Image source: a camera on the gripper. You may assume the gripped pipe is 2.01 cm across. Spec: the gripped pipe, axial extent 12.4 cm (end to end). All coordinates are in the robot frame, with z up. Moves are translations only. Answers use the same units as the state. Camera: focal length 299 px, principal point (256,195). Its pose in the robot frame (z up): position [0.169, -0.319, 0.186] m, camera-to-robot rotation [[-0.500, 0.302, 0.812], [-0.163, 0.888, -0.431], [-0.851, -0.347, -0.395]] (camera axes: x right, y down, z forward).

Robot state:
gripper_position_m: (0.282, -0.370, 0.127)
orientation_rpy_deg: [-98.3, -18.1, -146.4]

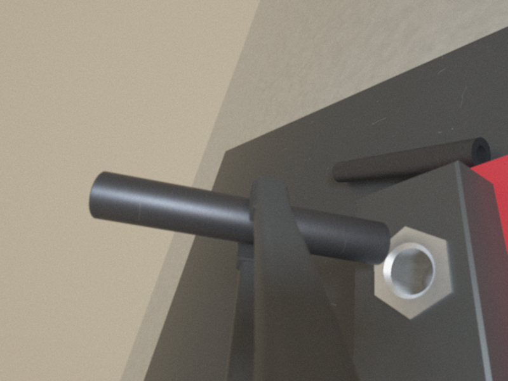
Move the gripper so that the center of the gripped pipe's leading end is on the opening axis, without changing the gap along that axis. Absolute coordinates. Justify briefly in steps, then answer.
Now at (0.282, -0.370, 0.127)
Move by (-0.007, 0.010, 0.000)
x: 0.282 - 0.007 = 0.275
y: -0.370 + 0.010 = -0.360
z: 0.127 + 0.000 = 0.127
So: (0.275, -0.360, 0.127)
